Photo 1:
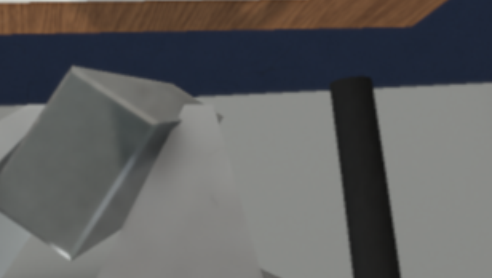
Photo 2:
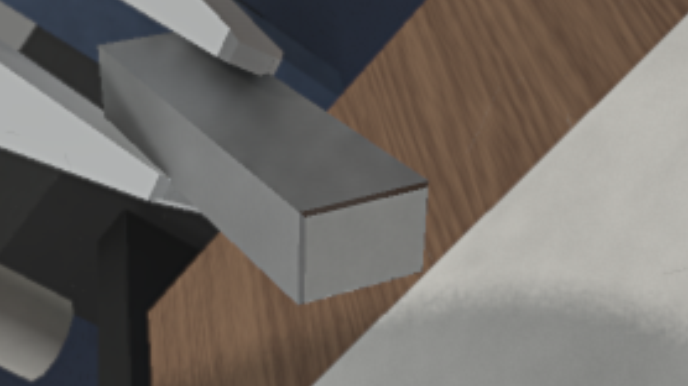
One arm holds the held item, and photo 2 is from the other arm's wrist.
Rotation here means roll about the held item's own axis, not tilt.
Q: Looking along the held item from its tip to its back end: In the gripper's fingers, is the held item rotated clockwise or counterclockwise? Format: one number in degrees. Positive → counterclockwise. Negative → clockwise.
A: 32
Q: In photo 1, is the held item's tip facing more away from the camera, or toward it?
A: Away
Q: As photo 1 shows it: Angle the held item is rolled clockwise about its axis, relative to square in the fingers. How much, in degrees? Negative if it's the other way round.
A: 32
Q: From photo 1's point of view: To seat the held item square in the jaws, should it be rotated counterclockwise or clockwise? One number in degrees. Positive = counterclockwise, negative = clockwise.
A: 32
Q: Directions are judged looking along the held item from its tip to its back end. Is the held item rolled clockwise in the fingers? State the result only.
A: No
